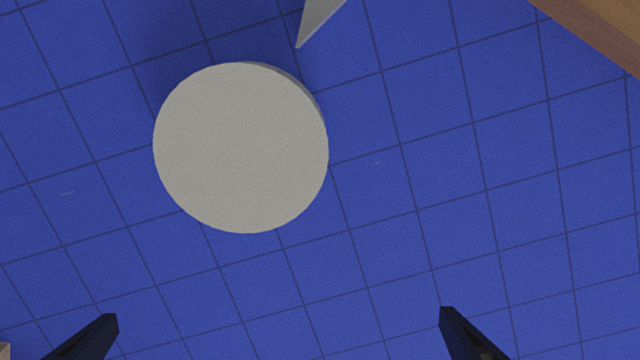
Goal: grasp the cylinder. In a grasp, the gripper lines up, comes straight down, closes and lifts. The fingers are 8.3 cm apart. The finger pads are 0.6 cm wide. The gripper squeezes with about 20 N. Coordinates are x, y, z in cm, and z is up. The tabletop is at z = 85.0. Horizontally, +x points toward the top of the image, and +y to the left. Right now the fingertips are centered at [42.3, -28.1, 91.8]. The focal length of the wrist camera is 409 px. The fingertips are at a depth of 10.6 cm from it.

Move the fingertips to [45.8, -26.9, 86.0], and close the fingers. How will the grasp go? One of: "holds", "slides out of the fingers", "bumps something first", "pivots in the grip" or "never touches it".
holds

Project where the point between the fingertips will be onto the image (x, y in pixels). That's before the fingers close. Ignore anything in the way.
[254, 141]
